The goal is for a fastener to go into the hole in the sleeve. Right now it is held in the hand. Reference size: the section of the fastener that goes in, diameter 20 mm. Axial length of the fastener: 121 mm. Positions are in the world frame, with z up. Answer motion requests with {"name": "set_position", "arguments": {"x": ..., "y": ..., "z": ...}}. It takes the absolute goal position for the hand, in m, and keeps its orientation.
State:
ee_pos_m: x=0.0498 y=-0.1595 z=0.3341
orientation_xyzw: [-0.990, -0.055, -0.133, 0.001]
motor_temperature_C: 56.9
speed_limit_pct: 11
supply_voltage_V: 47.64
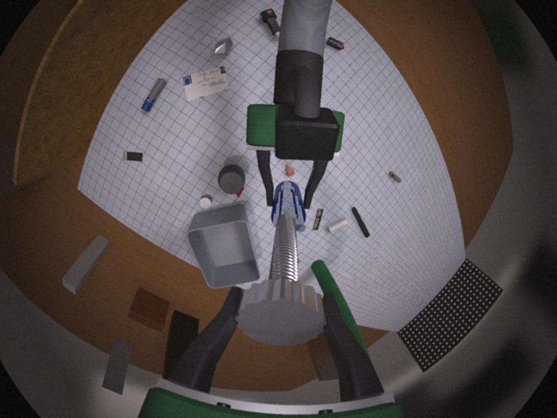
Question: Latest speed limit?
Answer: 11%
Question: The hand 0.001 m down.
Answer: {"name": "set_position", "arguments": {"x": 0.0498, "y": -0.1595, "z": 0.3331}}
